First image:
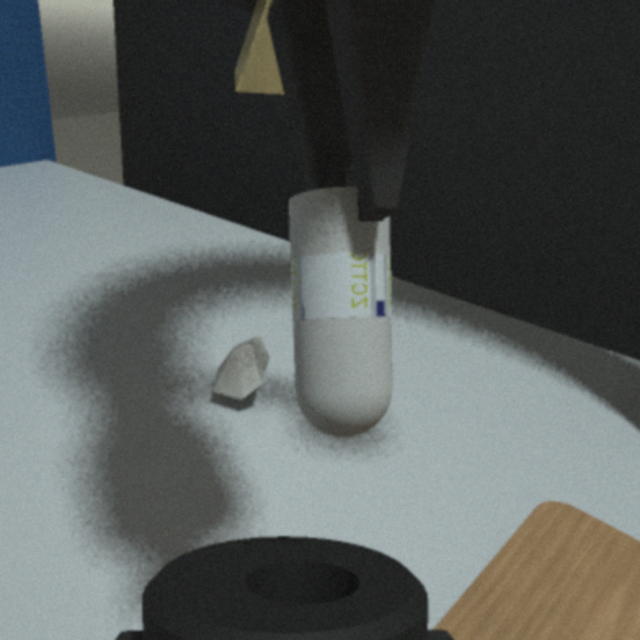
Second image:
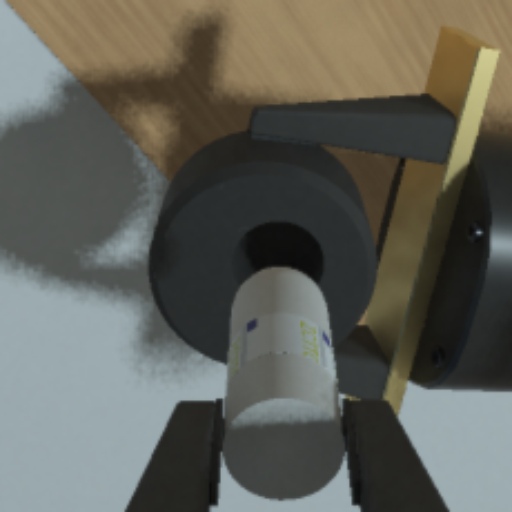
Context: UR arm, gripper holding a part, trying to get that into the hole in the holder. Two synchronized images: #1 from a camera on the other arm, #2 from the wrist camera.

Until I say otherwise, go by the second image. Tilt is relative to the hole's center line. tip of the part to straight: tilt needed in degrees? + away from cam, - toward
+2°
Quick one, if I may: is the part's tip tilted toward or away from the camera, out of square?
Toward
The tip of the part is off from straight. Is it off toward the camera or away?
toward
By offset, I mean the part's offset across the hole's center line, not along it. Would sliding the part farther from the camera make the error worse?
No
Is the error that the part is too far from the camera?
No
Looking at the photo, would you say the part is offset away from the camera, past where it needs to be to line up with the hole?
No
